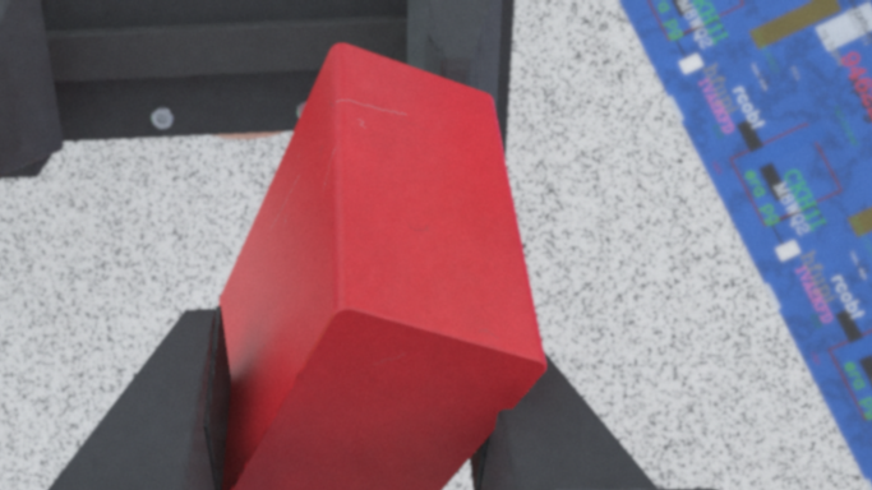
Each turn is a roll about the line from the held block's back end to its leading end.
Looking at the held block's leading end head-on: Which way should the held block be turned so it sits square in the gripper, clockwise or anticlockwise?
Clockwise

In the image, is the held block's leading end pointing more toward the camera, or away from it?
Away

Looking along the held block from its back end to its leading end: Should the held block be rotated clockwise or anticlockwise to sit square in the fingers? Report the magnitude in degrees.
Anticlockwise, 22.9°
